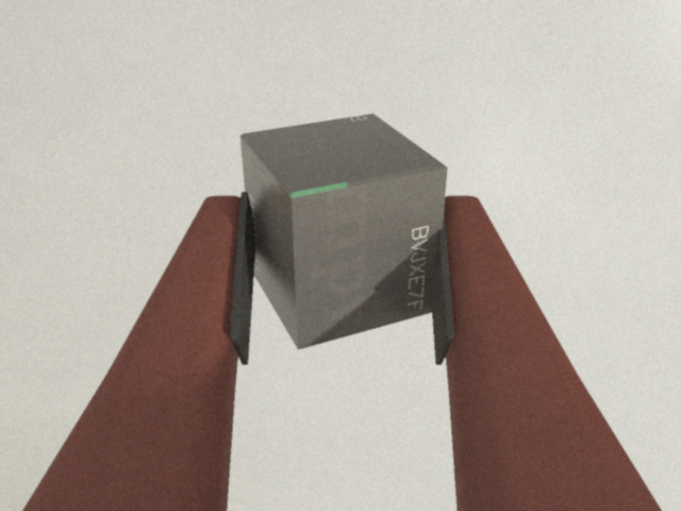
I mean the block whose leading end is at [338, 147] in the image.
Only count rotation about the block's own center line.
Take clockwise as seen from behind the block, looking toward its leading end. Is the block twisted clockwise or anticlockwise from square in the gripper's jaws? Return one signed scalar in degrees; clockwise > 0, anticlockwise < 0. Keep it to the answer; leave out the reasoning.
+24
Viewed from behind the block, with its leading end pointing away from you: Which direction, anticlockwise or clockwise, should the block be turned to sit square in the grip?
Anticlockwise
